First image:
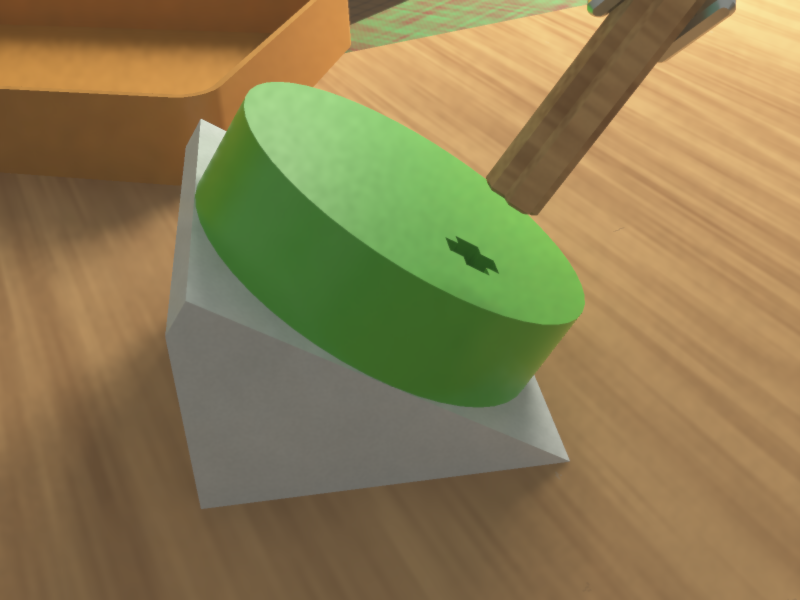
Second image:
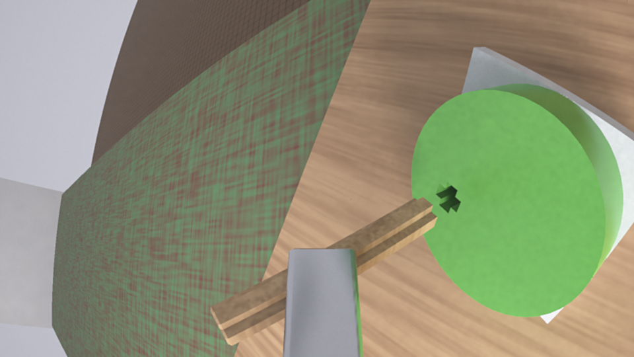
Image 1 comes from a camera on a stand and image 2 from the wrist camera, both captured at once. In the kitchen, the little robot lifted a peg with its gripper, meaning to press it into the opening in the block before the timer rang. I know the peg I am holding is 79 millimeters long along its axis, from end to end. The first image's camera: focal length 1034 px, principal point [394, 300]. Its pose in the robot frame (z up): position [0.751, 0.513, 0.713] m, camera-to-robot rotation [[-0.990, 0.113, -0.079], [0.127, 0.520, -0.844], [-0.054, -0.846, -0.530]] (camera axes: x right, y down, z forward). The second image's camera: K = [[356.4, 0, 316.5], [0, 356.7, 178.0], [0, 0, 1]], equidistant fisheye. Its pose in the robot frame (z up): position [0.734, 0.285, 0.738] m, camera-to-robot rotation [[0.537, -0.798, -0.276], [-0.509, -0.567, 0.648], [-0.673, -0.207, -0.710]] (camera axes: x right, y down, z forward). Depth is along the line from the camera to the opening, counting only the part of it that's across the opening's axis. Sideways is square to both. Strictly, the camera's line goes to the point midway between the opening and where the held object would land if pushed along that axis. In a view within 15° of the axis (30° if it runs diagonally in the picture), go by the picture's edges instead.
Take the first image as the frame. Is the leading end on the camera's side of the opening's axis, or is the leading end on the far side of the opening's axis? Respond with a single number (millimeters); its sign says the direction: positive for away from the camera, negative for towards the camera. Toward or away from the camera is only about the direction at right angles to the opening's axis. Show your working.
The first image: leading end at [509, 199], opening at [472, 255]
The second image: leading end at [425, 211], opening at [448, 197]
Let g be the gap along the axis, d the offset away from the first image's camera, and s the offset to the right in the first image
s ≈ -0.4 mm
In the first image it looks 12.9 mm out along the axis: 0.95 g + 0.32 d = 12.9
In the second image it looks 0.8 mm across the axis (down is positive): 0.99 d + 0.13 s = 0.8
Solving: g = 13.3 mm, d = 0.9 mm
Answer: 0.9
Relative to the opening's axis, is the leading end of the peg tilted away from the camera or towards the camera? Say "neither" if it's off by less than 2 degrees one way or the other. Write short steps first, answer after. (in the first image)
Leading end at [509, 199]
30 mm back along its center line: [608, 70]
If it were straight, that would be at [601, 67]
The difference has a component of 1.6 px away from the camera
At about 0.64 px/mm, that's 1.6 / 0.64 = 2.5 mm
Its rear end leans asin(2.5 / 30) = 5° that way, so its leading end points towards the camera
Answer: Towards
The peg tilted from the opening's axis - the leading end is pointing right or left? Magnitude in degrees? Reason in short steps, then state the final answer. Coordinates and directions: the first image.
Leading end at [509, 199]
30 mm back along its center line: [608, 70]
If it were straight, that would be at [601, 67]
The difference has a component of 7.6 px right
At about 5.48 px/mm, that's 7.6 / 5.48 = 1.4 mm
Its rear end leans asin(1.4 / 30) = 3° that way, so its leading end points left
Answer: 3 degrees left
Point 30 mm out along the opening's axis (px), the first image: [560, 129]
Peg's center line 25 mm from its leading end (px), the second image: [372, 243]
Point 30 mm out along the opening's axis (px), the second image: [389, 226]
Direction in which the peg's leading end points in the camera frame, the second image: [0.83, -0.37, 0.41]
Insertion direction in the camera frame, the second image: [0.86, -0.28, 0.43]
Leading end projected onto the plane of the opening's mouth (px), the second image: [449, 199]
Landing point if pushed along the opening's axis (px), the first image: [471, 253]
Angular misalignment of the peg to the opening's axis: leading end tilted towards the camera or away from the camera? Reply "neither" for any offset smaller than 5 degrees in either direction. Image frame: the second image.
neither
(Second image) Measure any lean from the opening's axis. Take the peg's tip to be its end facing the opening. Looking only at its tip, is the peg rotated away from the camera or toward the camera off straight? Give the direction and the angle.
Toward the camera, 2°
